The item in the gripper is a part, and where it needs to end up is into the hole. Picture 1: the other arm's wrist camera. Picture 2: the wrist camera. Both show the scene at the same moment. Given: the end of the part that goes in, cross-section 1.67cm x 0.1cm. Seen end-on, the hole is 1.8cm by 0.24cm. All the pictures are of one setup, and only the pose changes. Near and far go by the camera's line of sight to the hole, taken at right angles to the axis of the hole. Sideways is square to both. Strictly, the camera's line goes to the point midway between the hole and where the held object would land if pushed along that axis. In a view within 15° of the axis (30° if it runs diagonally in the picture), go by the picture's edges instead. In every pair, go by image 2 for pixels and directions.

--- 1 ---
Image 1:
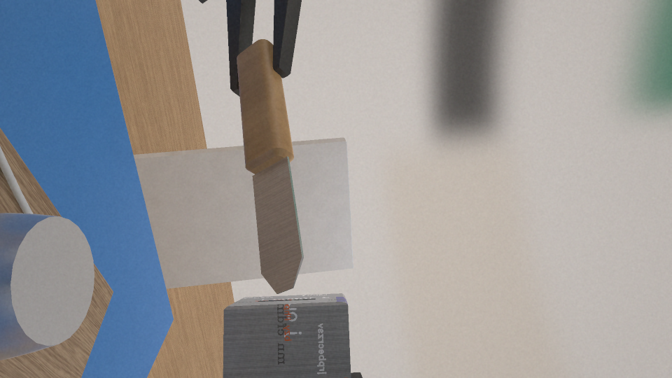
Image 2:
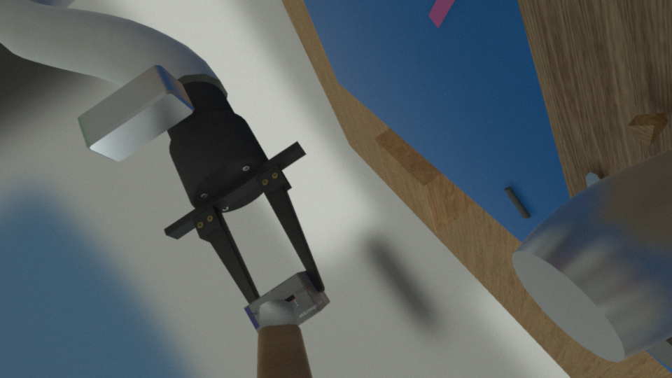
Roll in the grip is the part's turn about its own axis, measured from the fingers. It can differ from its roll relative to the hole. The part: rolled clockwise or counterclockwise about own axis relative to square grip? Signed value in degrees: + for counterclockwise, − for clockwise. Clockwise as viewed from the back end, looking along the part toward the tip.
-1

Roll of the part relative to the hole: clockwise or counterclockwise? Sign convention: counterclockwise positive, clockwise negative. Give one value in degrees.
-32

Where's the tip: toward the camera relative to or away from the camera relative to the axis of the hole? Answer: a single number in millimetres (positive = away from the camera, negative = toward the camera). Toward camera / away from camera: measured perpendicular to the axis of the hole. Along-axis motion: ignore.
0.4
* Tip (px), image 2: (275, 300)
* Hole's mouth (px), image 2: (280, 305)
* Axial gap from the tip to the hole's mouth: 3.1 mm

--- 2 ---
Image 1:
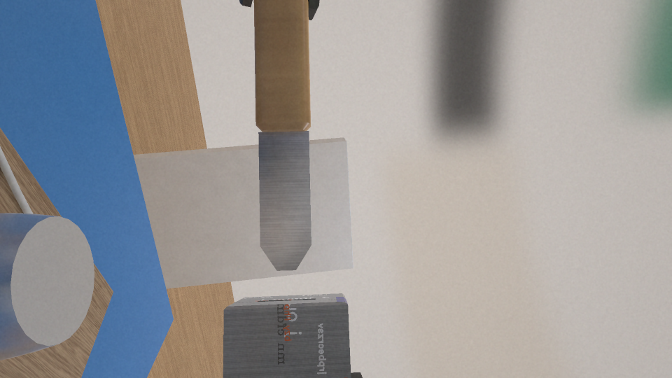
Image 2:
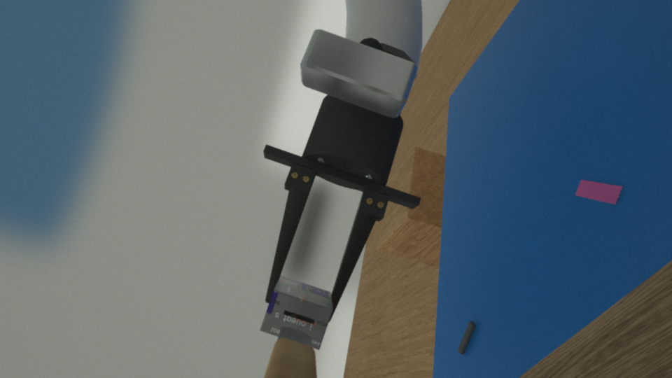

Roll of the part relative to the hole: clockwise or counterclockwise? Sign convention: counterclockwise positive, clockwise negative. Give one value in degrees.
-1

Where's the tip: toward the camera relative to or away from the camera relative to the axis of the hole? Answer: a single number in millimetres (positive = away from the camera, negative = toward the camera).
3.9
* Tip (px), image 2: (296, 329)
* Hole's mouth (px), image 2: (299, 317)
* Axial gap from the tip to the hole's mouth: 8.9 mm

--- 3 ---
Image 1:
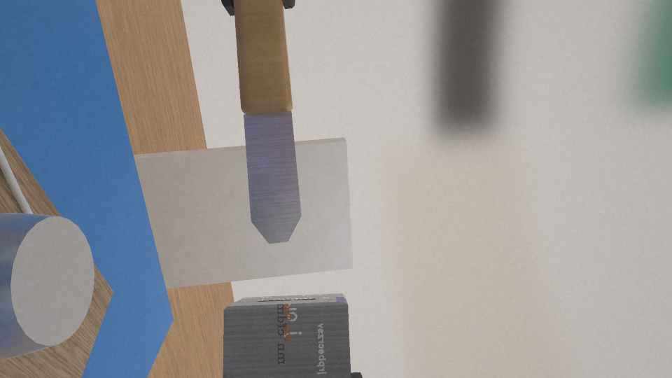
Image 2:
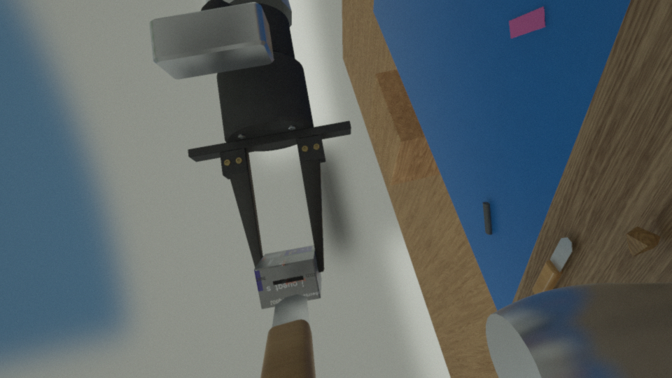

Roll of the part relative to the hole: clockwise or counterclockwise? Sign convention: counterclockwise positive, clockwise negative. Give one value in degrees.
4

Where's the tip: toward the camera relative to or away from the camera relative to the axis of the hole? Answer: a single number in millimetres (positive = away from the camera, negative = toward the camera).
2.2
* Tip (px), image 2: (291, 296)
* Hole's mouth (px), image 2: (288, 280)
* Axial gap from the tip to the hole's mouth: 17.8 mm

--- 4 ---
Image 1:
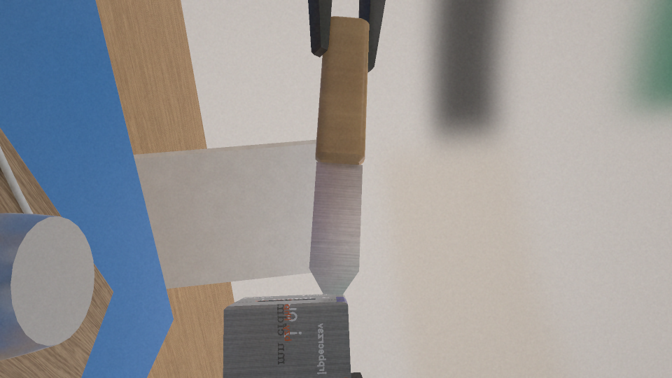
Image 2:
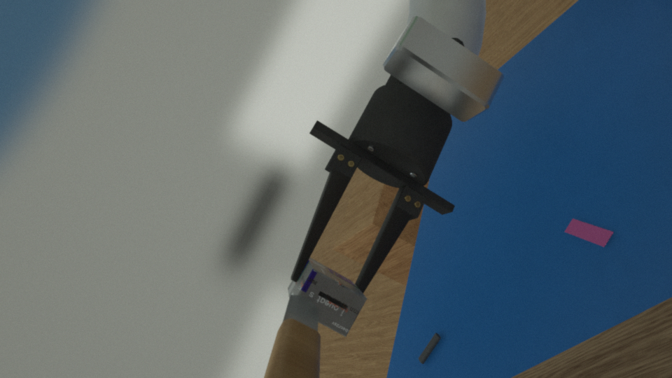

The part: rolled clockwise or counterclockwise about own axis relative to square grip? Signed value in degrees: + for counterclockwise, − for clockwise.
-29

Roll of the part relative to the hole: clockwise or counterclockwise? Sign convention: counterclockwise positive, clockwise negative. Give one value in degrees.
3

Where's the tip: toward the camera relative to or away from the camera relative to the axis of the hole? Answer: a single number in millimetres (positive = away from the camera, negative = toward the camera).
-7.9
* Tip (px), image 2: (305, 298)
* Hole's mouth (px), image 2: (333, 300)
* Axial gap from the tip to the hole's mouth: 0.5 mm

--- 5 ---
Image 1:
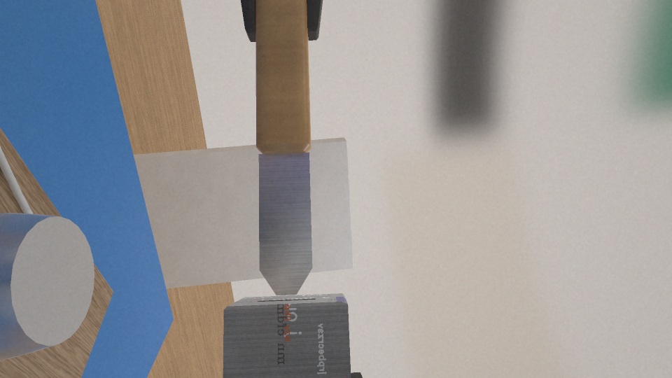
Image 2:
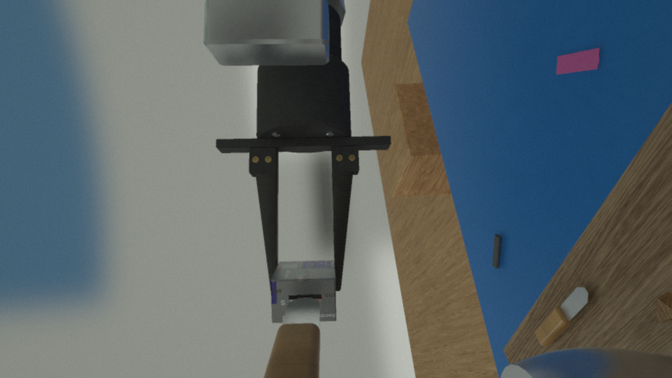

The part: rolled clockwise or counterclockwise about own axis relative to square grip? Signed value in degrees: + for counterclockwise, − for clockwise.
0

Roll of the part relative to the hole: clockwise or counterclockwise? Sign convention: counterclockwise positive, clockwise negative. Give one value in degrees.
0

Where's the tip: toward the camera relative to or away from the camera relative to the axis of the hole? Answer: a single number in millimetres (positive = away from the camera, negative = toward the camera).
0.0
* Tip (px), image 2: (305, 298)
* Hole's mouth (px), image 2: (305, 297)
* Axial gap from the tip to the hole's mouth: 1.5 mm
